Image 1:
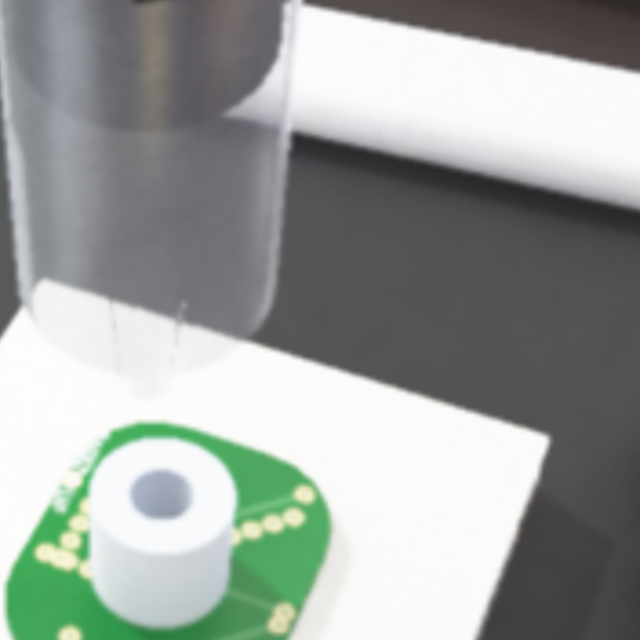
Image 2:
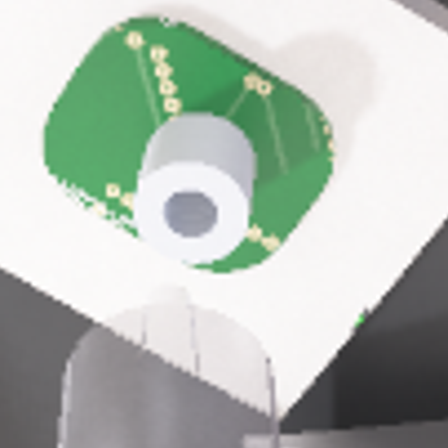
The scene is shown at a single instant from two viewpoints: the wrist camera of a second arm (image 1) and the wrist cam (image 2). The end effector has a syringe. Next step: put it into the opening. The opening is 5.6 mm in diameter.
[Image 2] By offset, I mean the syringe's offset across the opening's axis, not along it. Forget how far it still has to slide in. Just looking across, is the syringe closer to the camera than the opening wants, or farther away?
farther away

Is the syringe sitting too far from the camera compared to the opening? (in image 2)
Yes

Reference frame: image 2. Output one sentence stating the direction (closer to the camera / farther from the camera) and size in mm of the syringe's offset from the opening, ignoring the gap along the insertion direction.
The syringe is 1.4 mm farther from the camera.

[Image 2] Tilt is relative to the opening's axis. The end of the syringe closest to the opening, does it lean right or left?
It leans left.
